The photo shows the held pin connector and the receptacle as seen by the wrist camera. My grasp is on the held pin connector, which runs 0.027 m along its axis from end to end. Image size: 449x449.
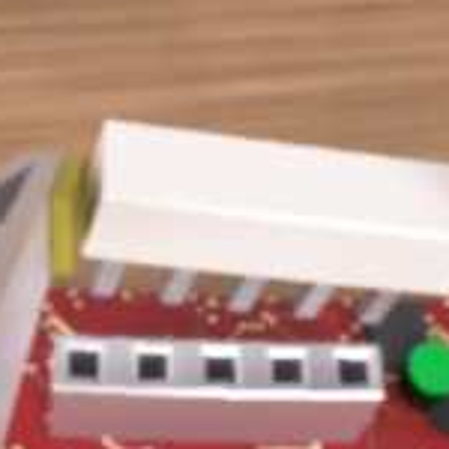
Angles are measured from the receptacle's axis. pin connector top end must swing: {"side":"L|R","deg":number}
{"side":"L","deg":6}

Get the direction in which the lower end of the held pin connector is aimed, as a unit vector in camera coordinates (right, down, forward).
[-0.25, 0.61, 0.75]

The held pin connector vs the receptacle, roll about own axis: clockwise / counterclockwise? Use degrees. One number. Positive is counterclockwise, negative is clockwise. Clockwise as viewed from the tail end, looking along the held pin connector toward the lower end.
-1

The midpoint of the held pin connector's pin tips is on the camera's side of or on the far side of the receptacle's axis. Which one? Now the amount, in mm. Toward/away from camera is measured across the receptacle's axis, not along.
6.4 mm to the far side

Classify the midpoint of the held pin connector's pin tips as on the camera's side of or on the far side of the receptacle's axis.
Far side

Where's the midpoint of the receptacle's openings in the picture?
(221, 366)

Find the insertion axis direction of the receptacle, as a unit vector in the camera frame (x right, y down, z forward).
[-0.14, 0.62, 0.77]

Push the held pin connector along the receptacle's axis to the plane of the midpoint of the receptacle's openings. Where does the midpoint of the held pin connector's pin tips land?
(231, 319)

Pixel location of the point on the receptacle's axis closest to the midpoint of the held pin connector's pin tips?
(226, 349)

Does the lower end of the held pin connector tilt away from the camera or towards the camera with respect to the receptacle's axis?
Towards

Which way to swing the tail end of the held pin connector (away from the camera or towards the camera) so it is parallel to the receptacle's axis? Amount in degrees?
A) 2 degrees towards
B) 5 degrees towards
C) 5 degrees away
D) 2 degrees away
A

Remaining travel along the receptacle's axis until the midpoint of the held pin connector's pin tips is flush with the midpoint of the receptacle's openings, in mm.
4.9 mm

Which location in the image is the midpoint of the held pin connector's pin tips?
(237, 301)
